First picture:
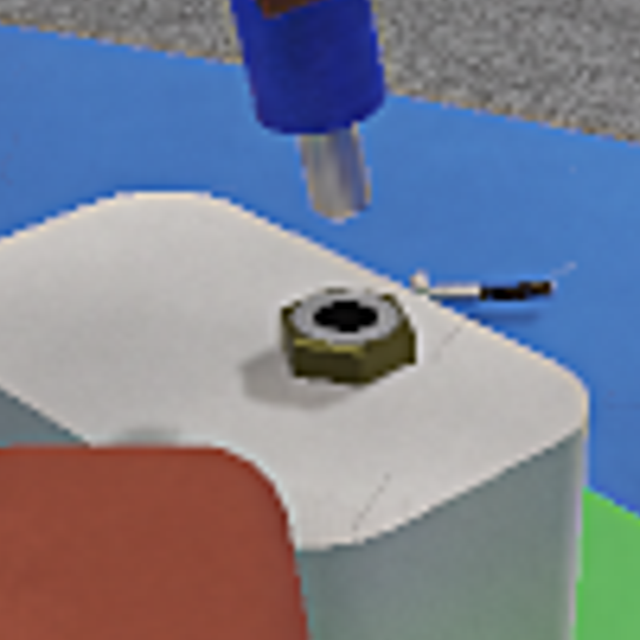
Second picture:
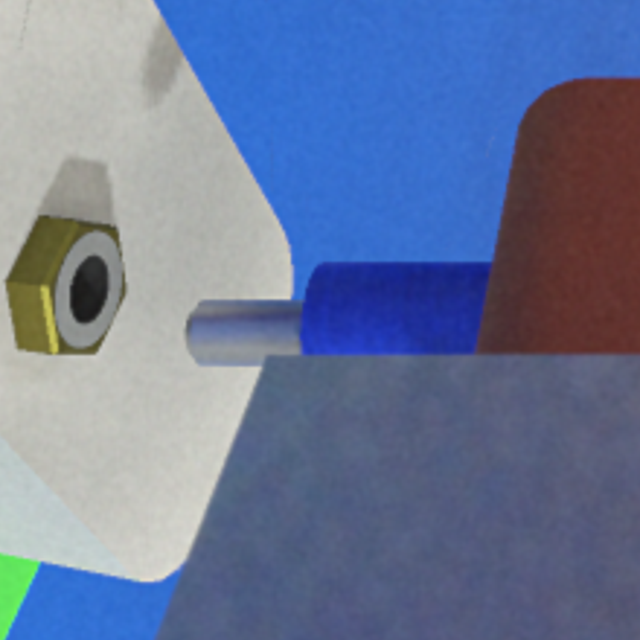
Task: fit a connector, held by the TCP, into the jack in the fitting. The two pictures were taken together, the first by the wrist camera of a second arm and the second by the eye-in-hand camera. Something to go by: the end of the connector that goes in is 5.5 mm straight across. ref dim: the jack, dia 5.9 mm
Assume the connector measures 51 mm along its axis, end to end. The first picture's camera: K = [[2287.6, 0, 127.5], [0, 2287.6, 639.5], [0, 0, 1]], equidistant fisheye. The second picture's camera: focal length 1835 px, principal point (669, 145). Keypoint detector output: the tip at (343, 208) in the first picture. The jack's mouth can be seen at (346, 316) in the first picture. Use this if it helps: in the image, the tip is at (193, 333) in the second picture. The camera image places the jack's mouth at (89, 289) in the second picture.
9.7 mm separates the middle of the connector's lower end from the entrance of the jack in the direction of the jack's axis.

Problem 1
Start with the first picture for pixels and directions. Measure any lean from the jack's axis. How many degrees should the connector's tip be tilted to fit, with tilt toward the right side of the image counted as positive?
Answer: -9.3°

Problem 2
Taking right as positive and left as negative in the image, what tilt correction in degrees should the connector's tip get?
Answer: -9.3°

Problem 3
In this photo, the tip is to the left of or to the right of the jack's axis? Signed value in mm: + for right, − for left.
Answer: 0

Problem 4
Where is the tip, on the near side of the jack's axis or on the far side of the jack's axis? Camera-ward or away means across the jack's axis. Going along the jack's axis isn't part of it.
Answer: Far side

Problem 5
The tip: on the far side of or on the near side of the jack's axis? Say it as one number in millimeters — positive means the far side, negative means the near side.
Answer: +2

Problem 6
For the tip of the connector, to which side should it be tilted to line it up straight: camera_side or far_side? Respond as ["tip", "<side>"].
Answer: ["tip", "camera_side"]

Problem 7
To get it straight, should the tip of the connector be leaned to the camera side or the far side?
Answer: Lean it 5.6° to the camera side.

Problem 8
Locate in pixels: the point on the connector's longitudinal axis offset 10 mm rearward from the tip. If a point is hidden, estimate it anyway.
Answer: (323, 111)

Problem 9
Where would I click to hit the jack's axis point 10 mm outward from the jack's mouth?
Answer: (345, 217)

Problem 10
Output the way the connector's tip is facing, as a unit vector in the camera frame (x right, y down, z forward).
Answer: [0.22, 0.73, 0.64]

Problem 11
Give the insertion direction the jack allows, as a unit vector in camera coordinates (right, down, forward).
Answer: [0.06, 0.80, 0.59]

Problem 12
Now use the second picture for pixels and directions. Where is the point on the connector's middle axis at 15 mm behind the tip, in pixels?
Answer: (370, 333)

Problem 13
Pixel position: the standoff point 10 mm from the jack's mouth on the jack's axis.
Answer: (196, 306)

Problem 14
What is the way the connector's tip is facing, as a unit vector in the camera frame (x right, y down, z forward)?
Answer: [-0.99, 0.01, 0.12]

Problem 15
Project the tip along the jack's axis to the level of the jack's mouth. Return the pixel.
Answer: (90, 316)

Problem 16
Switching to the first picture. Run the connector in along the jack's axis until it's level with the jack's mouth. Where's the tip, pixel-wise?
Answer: (343, 304)

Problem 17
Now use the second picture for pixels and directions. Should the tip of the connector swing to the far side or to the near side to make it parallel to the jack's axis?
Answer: Far side
